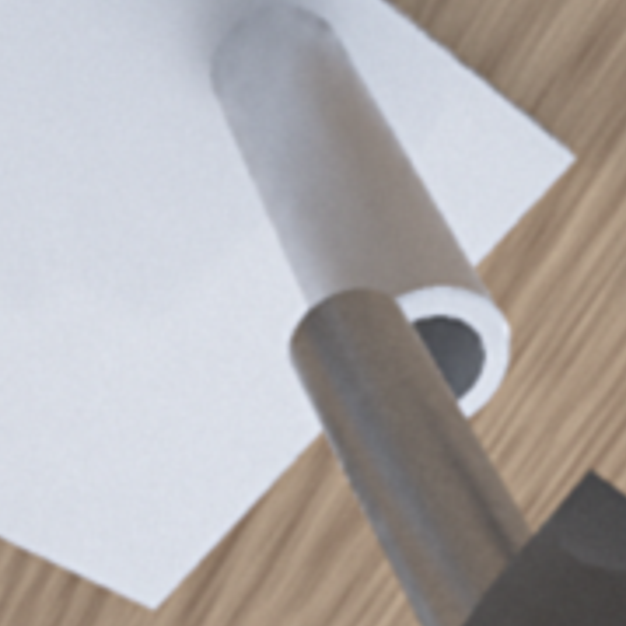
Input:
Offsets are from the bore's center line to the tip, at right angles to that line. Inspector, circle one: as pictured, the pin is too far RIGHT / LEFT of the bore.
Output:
Left
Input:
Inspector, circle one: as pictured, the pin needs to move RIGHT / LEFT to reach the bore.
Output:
Right
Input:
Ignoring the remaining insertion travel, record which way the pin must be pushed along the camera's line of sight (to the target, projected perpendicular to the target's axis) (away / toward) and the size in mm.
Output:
Away, 14.5 mm
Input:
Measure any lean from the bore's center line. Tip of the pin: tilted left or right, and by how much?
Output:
Left by 2.3°
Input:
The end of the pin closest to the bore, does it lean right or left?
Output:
It leans left.
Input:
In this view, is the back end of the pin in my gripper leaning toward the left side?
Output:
No
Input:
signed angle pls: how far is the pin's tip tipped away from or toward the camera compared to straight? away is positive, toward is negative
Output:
-5.2°
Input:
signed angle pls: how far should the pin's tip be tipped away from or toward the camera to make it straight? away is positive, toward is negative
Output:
+5.2°
